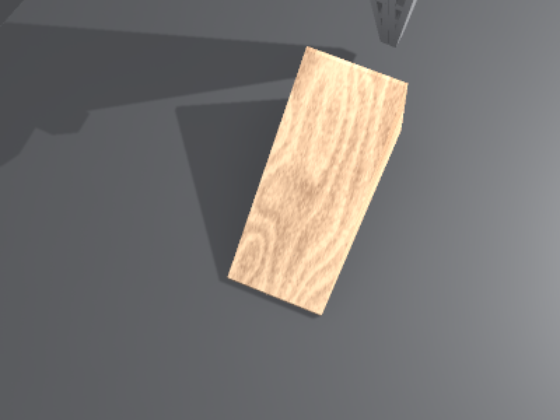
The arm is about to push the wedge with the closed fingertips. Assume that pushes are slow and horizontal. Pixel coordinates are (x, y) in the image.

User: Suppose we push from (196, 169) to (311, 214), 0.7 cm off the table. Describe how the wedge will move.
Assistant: It slides, and turns counterclockwise by about 30° (seen from above).
